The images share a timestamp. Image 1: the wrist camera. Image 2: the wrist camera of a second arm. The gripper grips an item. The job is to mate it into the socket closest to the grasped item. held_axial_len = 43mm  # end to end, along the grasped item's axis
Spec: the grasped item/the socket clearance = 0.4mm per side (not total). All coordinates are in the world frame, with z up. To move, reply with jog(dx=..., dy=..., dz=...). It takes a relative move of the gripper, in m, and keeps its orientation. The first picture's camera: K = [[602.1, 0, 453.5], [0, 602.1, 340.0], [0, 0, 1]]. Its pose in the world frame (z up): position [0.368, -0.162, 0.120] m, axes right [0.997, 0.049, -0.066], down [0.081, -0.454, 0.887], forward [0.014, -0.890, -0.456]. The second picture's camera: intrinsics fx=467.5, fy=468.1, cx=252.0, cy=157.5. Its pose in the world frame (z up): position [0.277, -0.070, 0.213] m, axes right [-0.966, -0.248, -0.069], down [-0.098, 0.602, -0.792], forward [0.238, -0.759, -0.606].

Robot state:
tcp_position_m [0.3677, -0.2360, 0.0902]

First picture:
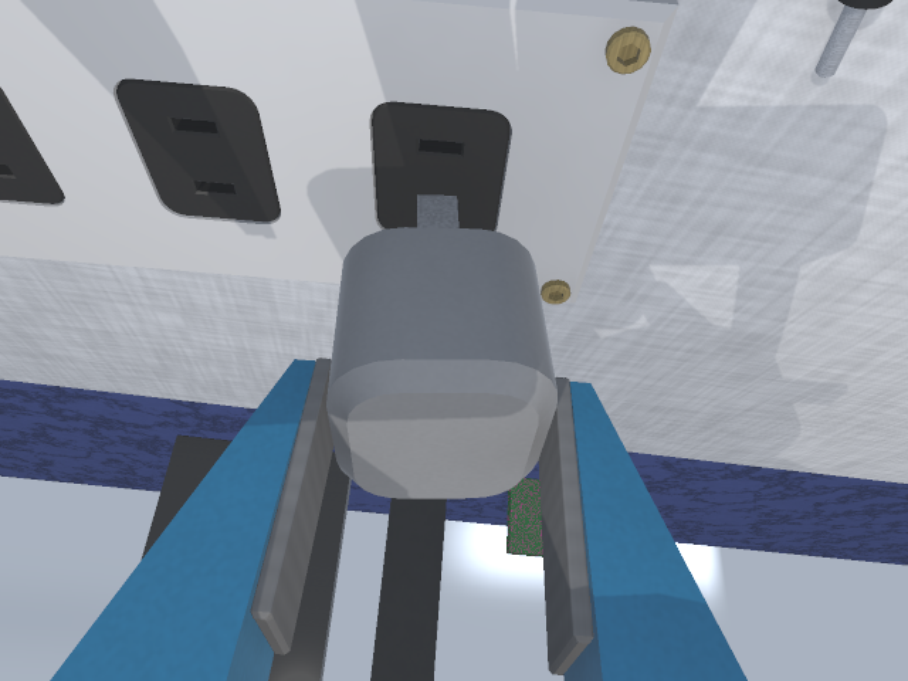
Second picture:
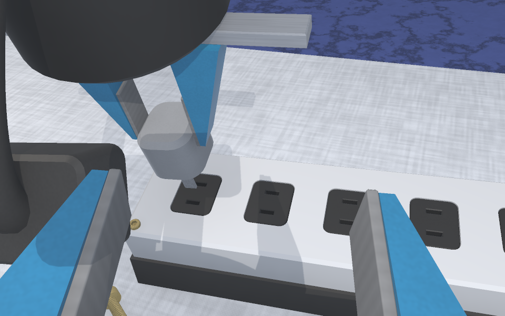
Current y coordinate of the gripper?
-0.2360 m

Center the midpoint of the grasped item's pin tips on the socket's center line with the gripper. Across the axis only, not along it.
jog(dx=-0.0003, dy=0.0034, dz=-0.0005)

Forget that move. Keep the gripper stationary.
jog(dx=0.0000, dy=0.0000, dz=0.0000)
